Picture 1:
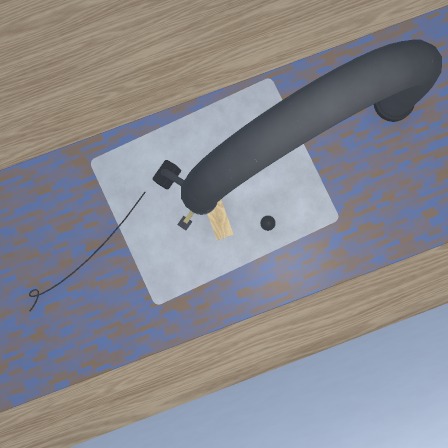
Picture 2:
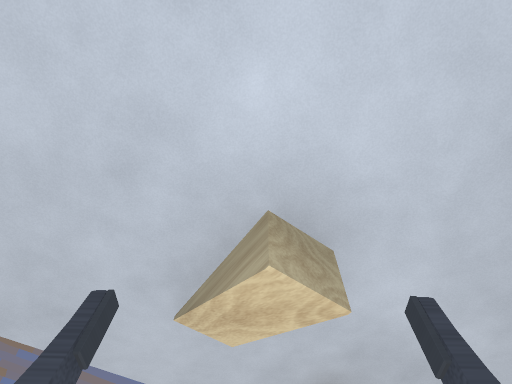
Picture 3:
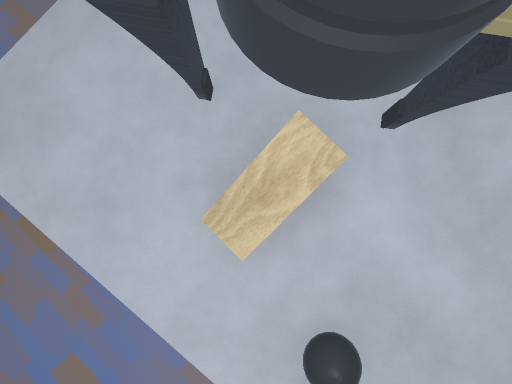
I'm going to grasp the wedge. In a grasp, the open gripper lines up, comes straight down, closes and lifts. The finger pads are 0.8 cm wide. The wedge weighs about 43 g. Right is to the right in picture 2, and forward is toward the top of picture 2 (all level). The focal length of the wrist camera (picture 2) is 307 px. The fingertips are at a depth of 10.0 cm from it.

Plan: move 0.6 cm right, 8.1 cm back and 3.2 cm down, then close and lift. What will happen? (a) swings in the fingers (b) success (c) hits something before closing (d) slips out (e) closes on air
e
